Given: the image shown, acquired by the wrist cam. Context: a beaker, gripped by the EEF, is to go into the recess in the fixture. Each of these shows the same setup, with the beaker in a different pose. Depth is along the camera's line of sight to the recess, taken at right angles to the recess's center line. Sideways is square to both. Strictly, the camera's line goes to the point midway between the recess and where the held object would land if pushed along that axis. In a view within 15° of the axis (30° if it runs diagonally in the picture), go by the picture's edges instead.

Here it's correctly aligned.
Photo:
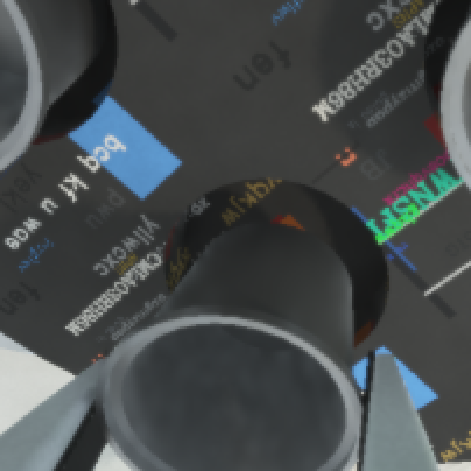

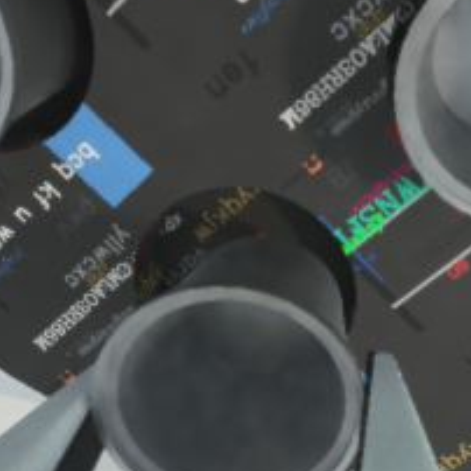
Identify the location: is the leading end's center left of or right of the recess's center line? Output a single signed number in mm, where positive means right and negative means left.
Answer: 4
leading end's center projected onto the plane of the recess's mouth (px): (267, 302)
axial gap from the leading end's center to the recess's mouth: 2 mm

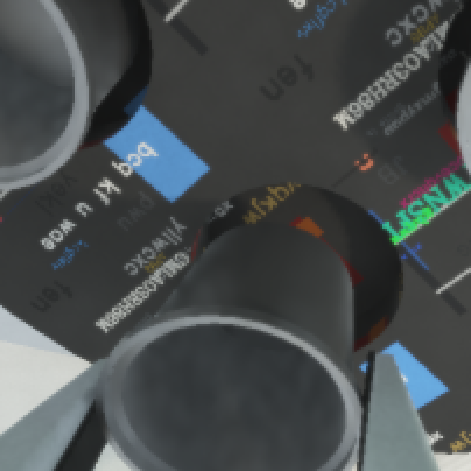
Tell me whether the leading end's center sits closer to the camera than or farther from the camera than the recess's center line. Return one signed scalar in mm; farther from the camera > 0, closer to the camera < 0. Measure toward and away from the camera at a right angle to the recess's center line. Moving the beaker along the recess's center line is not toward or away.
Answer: -2
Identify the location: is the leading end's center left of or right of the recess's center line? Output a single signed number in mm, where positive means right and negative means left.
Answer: -3
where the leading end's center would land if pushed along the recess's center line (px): (283, 263)
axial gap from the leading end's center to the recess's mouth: 8 mm

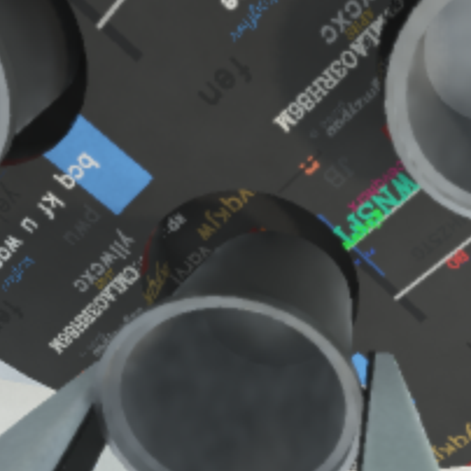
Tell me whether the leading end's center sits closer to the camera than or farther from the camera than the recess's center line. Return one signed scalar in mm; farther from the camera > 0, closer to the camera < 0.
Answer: -3
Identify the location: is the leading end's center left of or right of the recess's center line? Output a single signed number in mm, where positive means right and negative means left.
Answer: 4
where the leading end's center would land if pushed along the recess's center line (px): (278, 287)
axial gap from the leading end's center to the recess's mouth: 5 mm

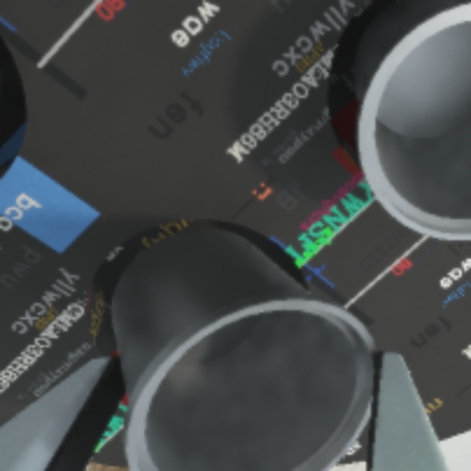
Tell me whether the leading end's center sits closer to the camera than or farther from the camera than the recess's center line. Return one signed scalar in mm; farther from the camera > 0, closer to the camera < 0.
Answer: -7
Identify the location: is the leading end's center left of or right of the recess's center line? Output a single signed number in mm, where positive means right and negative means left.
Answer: -1
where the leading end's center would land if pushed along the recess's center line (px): (197, 278)
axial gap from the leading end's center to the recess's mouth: 7 mm

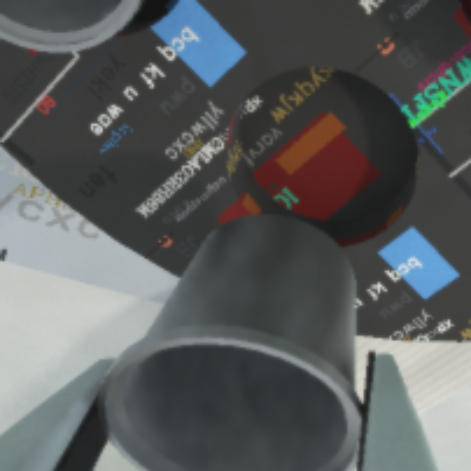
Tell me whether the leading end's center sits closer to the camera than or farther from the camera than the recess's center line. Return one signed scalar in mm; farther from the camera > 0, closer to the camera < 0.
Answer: 8
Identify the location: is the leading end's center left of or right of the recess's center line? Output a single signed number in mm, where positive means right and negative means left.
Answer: -2
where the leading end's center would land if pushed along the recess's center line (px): (303, 197)
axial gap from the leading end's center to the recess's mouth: 30 mm
